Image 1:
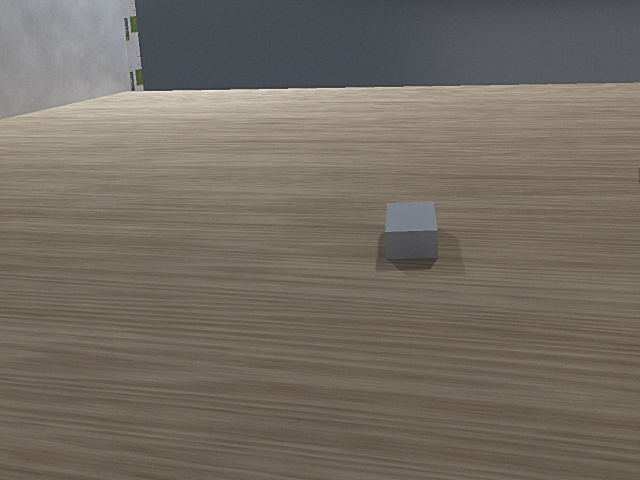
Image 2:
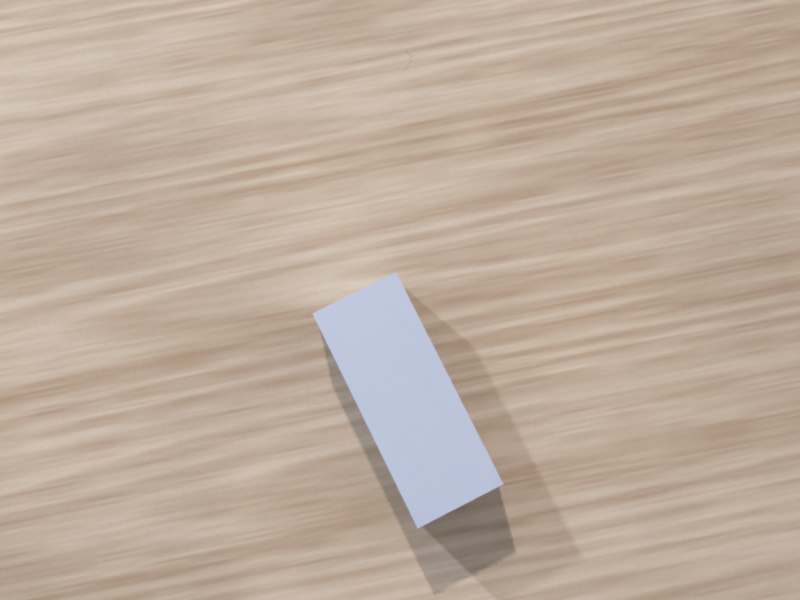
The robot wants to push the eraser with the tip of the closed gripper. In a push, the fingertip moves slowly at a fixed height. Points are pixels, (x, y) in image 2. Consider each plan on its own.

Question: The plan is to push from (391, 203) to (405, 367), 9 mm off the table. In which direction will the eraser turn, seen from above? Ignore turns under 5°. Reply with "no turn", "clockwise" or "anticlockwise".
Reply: no turn

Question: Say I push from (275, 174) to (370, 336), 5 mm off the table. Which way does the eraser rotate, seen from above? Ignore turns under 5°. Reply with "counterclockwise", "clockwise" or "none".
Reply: none

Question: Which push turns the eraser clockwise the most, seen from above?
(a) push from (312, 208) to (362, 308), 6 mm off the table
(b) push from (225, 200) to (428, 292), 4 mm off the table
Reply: (b)

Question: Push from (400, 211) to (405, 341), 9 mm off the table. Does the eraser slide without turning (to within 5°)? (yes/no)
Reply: yes

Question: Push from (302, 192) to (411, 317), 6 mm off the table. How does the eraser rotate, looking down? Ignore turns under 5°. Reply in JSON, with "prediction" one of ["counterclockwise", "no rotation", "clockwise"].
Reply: {"prediction": "clockwise"}

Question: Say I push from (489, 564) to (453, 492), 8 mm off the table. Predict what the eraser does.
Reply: It slides along with almost no turn.

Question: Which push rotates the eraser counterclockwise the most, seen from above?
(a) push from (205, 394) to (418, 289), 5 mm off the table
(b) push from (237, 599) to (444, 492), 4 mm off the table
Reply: (b)

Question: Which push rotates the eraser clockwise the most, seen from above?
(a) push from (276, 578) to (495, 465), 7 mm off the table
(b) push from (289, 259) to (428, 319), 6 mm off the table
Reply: (b)

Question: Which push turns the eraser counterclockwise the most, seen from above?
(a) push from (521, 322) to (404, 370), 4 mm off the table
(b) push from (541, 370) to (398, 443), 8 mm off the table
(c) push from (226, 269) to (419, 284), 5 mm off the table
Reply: (a)
